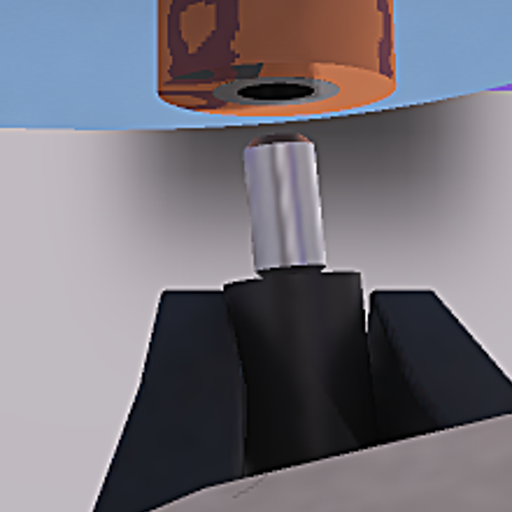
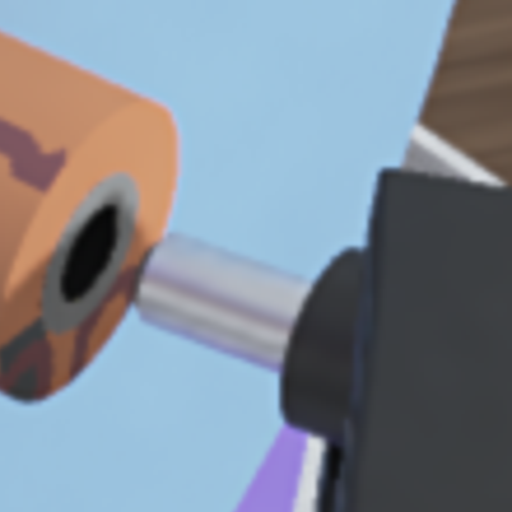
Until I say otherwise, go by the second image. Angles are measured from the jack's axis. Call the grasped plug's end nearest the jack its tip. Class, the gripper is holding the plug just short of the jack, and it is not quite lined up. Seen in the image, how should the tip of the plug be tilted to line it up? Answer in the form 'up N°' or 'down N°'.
up 5°

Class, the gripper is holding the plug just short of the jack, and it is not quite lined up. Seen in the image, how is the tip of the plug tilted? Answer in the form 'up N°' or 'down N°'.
down 5°
